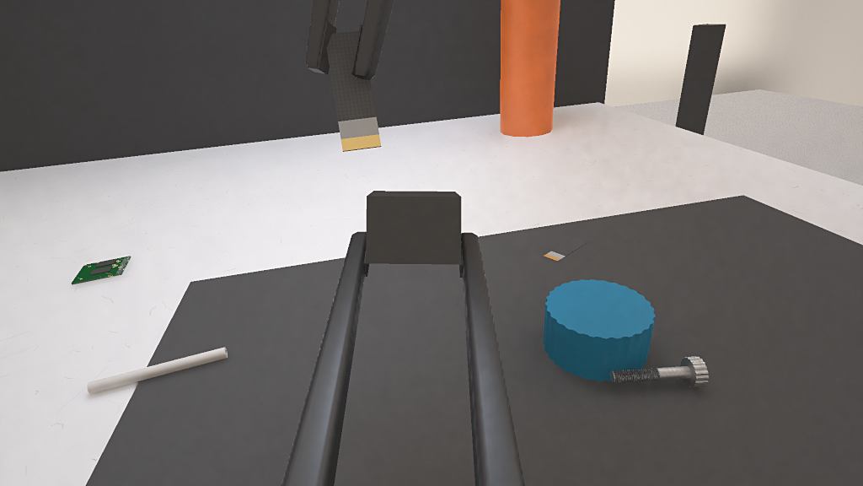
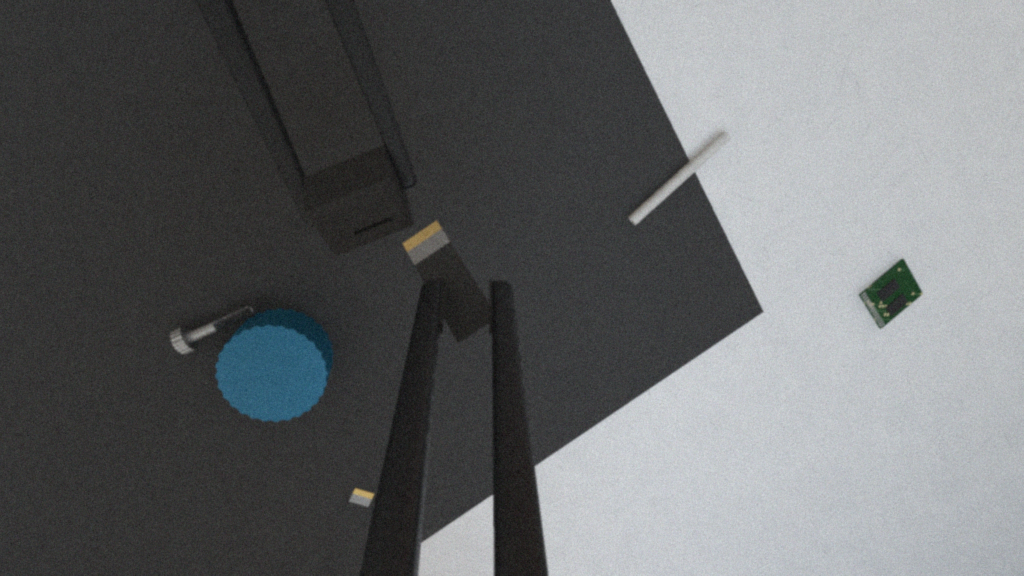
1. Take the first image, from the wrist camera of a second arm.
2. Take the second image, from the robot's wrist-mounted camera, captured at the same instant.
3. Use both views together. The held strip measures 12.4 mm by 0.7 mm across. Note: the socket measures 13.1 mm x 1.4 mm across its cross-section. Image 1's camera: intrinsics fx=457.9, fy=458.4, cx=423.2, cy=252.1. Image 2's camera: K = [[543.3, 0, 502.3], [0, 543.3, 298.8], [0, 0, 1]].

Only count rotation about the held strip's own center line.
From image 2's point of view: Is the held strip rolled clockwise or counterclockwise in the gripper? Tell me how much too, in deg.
23 degrees counterclockwise
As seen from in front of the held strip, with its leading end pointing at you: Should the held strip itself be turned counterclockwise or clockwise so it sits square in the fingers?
counterclockwise
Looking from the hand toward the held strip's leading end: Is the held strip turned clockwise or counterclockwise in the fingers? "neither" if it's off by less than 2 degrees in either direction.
counterclockwise
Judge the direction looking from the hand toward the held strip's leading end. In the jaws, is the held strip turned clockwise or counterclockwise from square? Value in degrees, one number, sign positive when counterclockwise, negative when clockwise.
+23
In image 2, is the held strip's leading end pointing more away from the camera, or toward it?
away
